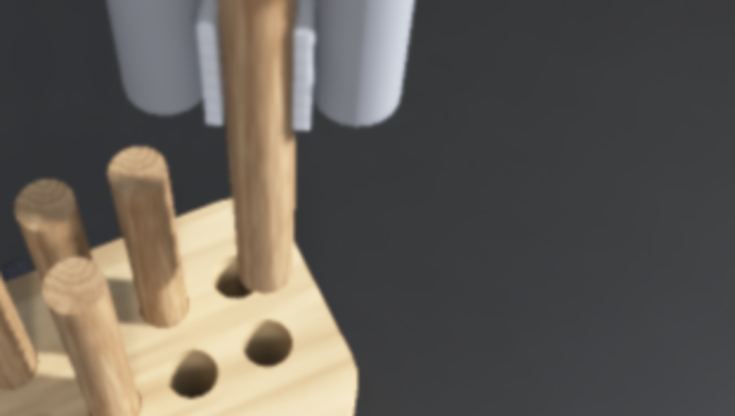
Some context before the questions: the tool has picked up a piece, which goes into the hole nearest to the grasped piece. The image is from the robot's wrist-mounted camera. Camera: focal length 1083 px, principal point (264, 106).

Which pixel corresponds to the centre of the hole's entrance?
(267, 343)
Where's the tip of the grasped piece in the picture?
(265, 268)
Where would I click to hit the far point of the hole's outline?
(266, 319)
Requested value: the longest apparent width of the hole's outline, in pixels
52
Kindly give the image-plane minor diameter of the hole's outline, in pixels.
48
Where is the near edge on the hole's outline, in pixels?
(268, 367)
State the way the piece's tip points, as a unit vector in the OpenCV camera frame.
[0.02, 0.59, 0.81]
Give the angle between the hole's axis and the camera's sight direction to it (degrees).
24.0
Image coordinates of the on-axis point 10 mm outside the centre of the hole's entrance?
(266, 319)
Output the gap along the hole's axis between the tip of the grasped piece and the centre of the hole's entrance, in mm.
28.3
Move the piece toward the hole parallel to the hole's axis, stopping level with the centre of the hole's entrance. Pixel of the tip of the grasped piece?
(267, 342)
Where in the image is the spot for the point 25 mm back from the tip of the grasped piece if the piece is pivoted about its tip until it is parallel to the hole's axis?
(262, 185)
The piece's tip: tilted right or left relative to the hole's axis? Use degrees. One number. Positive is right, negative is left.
0.1
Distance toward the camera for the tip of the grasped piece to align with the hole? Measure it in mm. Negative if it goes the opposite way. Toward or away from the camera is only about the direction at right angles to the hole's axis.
0.1
